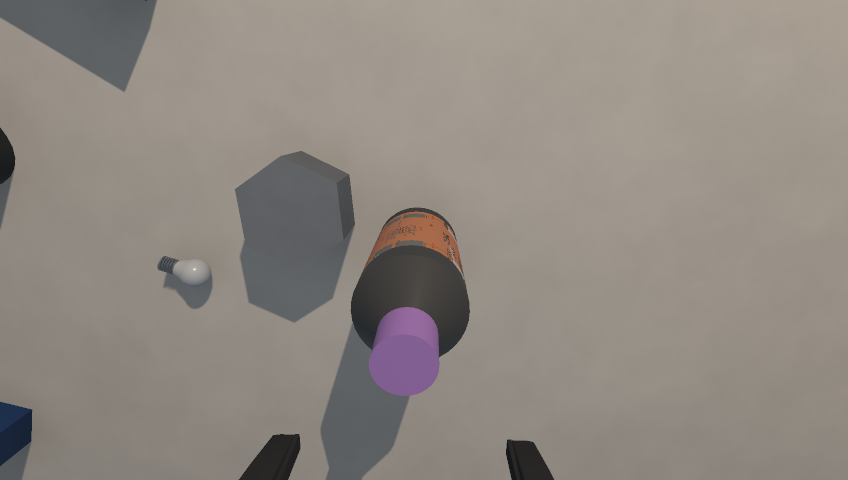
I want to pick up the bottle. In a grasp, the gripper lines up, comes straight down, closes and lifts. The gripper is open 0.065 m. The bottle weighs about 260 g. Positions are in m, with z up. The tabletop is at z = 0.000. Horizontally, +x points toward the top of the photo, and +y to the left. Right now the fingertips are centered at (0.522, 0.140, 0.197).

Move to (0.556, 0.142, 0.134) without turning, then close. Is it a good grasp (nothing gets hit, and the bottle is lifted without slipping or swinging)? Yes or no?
No
